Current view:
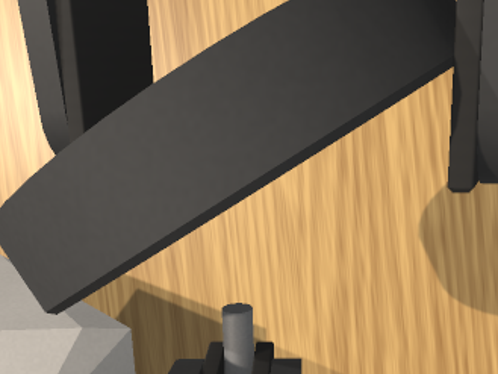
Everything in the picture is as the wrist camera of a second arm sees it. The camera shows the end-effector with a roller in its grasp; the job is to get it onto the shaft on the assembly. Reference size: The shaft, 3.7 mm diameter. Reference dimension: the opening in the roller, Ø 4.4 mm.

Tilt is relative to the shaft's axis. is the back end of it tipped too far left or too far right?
left

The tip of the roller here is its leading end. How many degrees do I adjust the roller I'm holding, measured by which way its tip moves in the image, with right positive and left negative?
-30°

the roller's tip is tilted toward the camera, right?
yes

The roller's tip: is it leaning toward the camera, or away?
toward

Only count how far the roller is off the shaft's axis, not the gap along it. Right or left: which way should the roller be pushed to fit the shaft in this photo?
It should be pushed to the left.

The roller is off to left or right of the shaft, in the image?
Right

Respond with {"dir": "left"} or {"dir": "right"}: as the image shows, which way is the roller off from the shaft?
{"dir": "right"}

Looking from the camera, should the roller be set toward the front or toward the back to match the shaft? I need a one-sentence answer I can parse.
It should be set toward the back.
